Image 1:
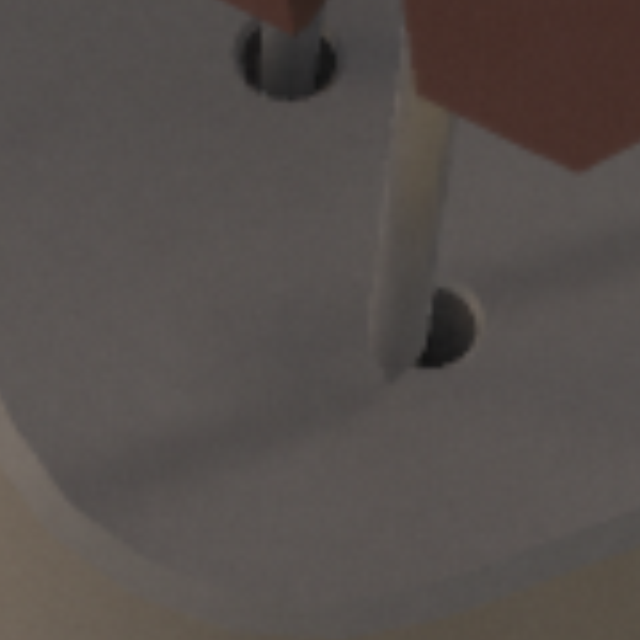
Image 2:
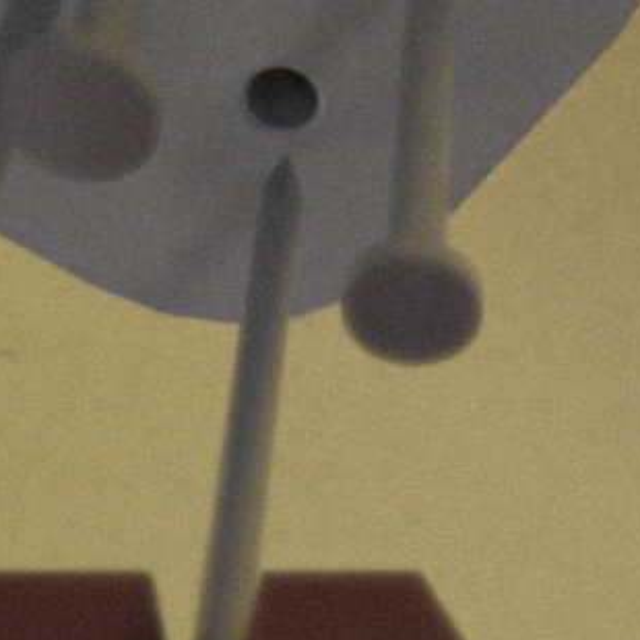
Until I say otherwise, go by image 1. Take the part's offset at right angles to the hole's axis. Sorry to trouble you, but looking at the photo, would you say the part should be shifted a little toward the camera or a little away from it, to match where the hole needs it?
away
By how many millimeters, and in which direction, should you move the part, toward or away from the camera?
2.8 mm away from the camera
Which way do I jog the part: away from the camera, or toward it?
away
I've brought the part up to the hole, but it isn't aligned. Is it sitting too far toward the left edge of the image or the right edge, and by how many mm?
The left edge, 1.0 mm
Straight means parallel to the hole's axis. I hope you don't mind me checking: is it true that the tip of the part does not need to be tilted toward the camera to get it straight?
No
